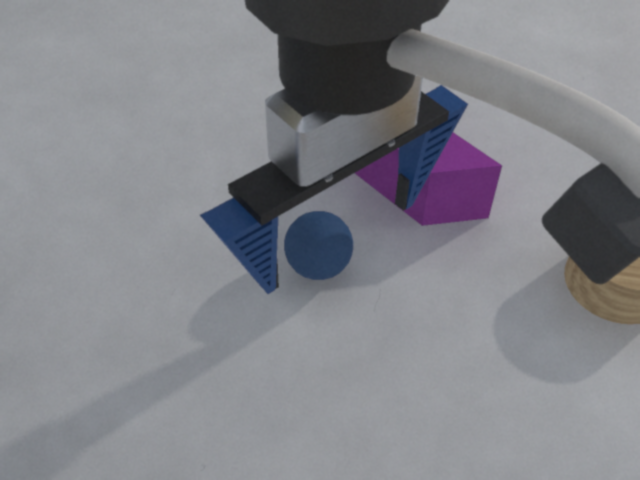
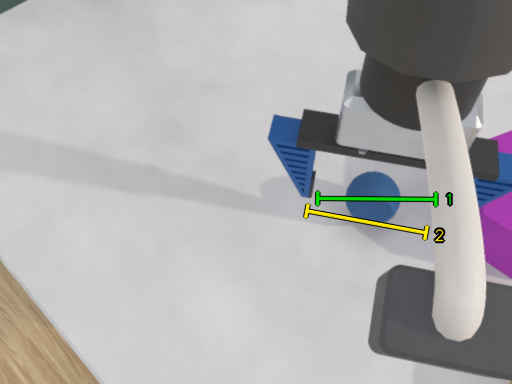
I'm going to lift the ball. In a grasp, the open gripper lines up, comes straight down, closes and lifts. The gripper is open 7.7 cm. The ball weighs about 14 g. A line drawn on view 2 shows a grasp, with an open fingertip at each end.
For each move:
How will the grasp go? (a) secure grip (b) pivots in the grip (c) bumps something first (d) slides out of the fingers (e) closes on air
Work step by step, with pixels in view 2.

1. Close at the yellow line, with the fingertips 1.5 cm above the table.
Open fingertips: [306, 210] and [425, 232]
Way in: clear.
The fingers overlap it by 1.4 cm from their tips.
They meet a corner or a slope.
That's too steep for friction to hold.
Answer: d
